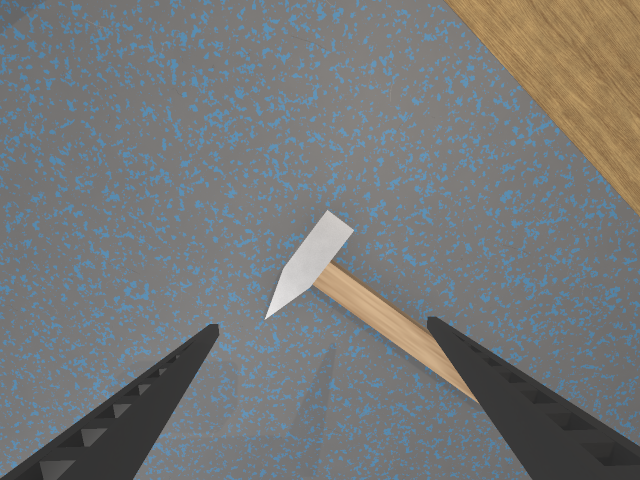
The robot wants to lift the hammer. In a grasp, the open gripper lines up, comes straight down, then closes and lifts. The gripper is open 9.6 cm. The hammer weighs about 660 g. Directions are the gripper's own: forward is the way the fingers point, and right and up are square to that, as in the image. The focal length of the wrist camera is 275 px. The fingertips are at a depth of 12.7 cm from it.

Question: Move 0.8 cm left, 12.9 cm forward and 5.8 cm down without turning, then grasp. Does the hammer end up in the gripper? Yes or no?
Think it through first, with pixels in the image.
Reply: Open fingertips: [264, 320] and [364, 317]
Their height above the table: 1.6 cm
Way in: a finger hits the hammer at [365, 317].
Answer: No
